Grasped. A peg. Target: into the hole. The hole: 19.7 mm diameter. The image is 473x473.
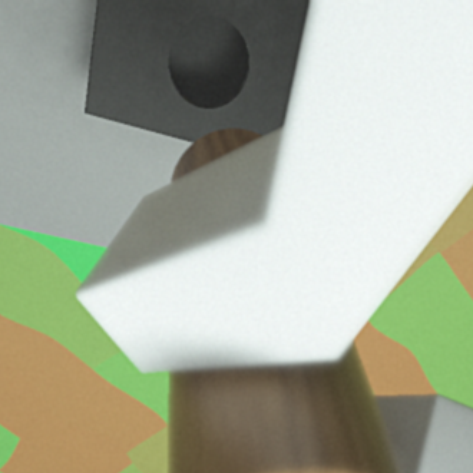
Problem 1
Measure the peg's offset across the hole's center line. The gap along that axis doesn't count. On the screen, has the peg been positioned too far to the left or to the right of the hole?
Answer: It has been positioned too far to the left.
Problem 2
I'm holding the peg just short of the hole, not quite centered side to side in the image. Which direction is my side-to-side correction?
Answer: Rightward.
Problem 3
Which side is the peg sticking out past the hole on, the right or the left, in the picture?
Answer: left
